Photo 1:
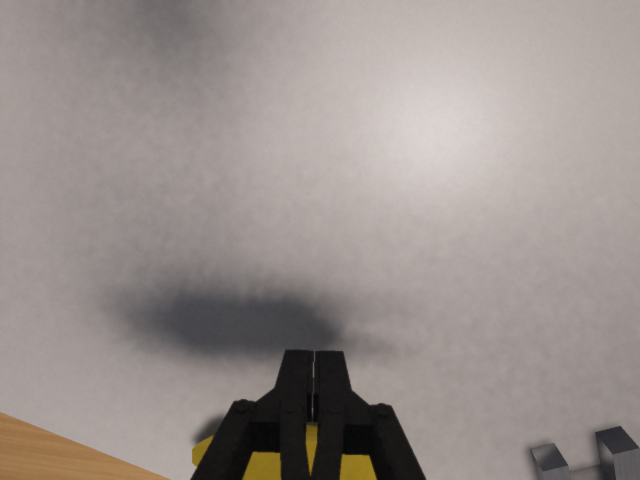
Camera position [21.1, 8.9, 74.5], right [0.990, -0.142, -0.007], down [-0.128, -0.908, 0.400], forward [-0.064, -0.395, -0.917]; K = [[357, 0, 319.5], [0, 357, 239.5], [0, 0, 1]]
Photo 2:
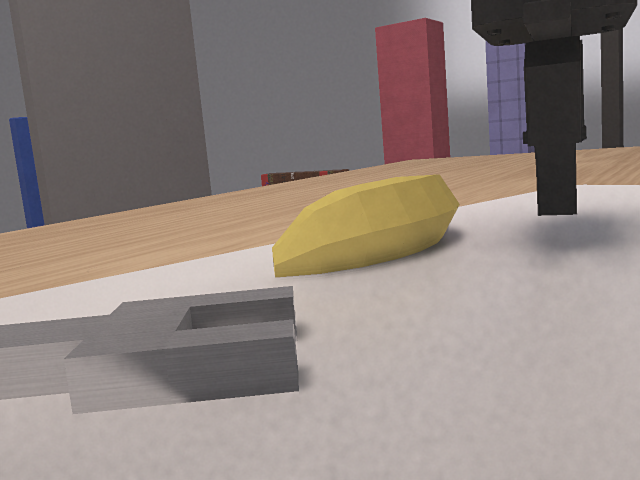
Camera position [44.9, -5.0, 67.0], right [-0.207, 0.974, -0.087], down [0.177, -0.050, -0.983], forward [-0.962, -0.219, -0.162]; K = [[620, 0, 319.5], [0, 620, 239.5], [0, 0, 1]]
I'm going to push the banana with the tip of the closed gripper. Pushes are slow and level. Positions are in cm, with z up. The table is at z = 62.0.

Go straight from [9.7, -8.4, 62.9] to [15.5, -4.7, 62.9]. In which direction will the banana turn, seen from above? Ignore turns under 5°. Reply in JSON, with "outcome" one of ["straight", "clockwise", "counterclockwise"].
{"outcome": "clockwise"}
